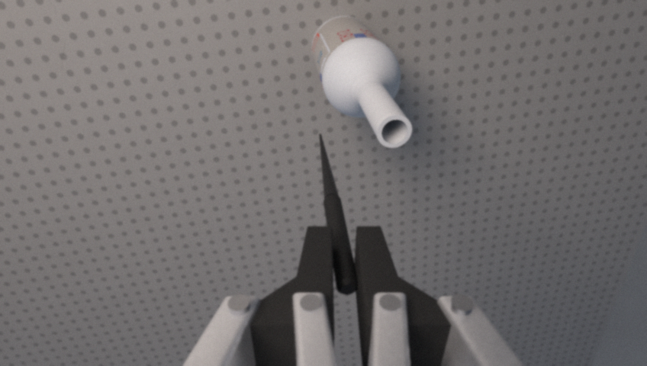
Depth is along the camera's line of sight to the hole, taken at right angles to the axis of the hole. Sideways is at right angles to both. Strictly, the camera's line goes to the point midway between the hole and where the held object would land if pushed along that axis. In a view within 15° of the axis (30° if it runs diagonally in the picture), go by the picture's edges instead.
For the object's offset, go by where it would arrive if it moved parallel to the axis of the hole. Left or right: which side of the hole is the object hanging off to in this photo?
left

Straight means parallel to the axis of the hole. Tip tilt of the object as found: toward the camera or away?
As found, the tip is tilted 2° toward the camera.

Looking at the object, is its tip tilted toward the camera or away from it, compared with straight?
toward

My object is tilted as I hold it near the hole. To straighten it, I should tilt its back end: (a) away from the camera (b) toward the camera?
b

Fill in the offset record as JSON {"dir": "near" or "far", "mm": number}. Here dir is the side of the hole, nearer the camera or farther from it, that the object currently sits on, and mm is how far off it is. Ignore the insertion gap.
{"dir": "near", "mm": 14.3}

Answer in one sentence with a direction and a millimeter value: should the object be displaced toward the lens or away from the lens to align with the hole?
It should be displaced 14.3 mm away from the lens.

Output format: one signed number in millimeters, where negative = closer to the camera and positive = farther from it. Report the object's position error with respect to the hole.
-14.3

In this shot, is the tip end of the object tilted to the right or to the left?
It's tilted to the right.

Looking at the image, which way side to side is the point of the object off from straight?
Right
